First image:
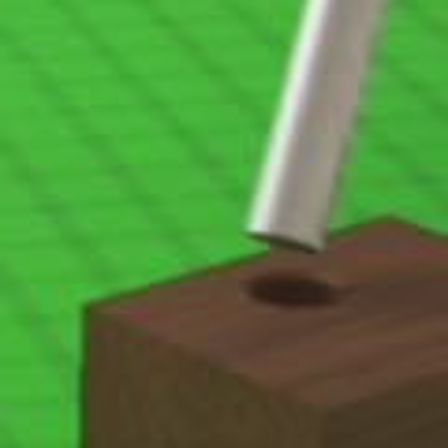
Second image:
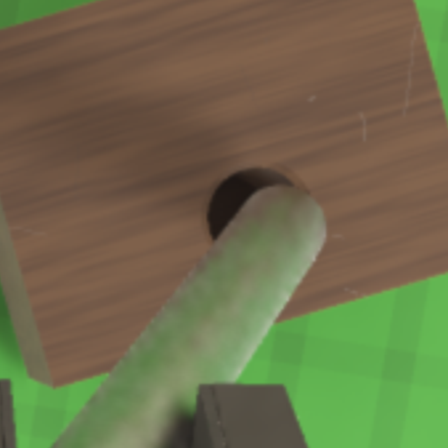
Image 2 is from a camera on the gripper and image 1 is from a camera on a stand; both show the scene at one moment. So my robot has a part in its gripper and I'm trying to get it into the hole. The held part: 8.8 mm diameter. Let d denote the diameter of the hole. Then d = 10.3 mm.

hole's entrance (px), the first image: [297, 288]
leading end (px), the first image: [282, 242]
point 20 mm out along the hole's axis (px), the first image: [304, 119]
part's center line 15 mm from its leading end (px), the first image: [316, 113]
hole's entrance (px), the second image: [258, 216]
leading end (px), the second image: [282, 227]
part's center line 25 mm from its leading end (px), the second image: [220, 313]
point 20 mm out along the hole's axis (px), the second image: [304, 207]
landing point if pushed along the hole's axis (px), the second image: [270, 229]
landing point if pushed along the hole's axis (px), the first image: [280, 286]
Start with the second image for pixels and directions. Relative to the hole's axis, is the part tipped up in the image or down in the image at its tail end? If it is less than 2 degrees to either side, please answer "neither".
down
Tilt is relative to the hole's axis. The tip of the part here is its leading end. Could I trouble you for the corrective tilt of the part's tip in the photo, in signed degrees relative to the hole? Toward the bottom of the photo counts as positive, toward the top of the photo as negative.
+20°
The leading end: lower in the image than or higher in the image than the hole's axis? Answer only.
lower
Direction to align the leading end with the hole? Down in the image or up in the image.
up
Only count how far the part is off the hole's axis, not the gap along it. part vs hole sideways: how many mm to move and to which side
1.3 mm, left
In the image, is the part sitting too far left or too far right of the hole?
Right
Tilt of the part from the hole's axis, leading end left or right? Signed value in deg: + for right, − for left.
24
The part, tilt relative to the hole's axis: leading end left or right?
right
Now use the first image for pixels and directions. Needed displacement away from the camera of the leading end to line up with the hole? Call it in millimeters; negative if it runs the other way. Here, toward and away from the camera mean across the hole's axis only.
-0.5
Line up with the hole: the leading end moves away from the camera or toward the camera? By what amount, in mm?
toward, 0.5 mm
